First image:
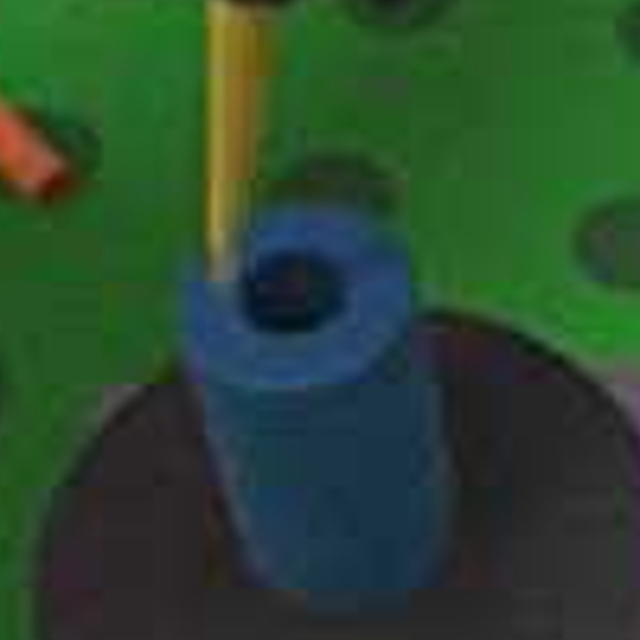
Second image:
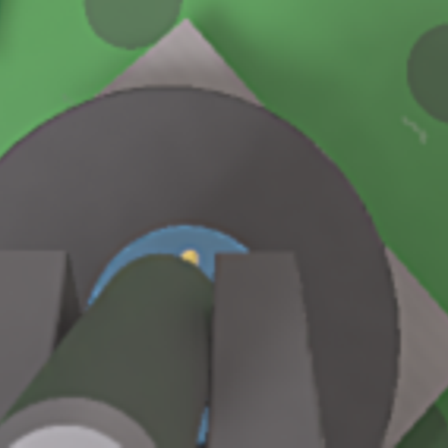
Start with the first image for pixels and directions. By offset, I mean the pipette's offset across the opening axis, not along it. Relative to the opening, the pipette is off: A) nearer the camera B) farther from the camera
A
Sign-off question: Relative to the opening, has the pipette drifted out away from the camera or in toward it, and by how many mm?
In toward the camera, 3.4 mm
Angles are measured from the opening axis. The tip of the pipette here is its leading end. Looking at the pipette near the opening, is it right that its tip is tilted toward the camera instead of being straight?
Yes
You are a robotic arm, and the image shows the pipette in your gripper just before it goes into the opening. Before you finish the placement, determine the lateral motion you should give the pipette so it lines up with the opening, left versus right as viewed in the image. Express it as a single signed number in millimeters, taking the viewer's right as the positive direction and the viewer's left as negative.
+6.2 mm
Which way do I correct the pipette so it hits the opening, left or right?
right
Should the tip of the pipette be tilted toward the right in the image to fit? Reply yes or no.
yes
